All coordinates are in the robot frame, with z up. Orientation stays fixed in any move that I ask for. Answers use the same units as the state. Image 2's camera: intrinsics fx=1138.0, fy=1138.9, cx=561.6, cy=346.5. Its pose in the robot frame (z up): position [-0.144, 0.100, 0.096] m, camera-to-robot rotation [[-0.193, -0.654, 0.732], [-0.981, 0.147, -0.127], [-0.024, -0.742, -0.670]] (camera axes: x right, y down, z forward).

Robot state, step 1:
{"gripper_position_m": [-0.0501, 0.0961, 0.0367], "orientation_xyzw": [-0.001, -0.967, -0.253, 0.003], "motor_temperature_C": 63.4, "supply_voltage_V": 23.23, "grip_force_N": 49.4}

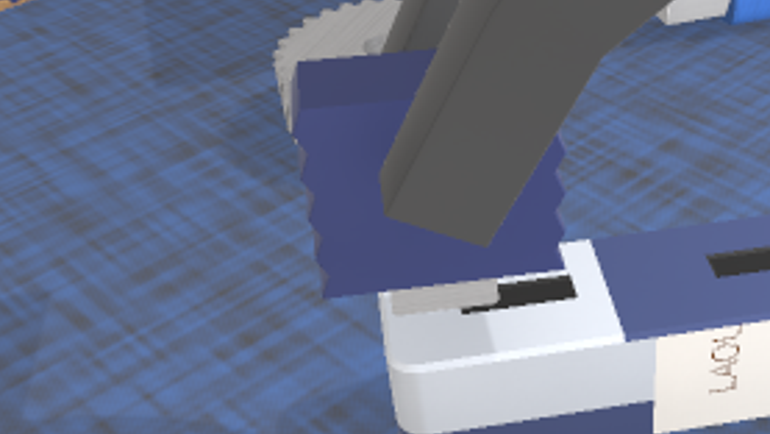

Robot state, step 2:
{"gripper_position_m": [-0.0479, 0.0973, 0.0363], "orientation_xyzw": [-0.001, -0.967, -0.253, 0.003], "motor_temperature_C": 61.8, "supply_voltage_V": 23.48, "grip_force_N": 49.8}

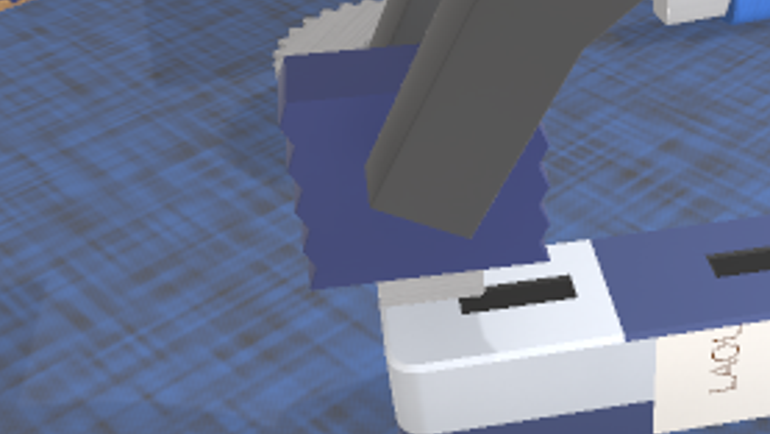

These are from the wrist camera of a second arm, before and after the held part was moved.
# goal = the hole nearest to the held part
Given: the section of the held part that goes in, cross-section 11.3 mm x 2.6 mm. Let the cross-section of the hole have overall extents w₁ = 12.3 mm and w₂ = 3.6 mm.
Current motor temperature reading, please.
61.8 C
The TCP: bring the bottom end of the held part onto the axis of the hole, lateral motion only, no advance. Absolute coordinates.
[-0.0471, 0.0879, 0.0363]
